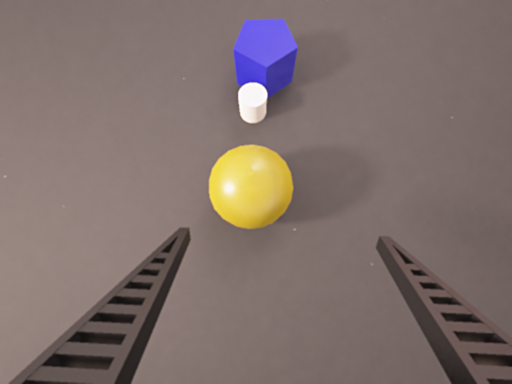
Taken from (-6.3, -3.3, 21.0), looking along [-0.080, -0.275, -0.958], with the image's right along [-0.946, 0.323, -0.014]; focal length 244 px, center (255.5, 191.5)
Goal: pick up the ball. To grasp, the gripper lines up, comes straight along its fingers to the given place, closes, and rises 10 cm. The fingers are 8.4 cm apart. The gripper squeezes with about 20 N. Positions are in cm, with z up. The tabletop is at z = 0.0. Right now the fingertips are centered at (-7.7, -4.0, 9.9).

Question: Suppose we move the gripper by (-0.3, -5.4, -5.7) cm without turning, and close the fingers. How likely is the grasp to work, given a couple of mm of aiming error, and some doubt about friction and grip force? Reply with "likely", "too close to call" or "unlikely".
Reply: likely

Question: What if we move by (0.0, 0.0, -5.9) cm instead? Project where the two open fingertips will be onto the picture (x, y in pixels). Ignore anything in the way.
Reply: (213, 244) and (337, 249)

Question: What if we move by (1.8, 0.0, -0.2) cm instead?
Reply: (151, 247) and (338, 255)
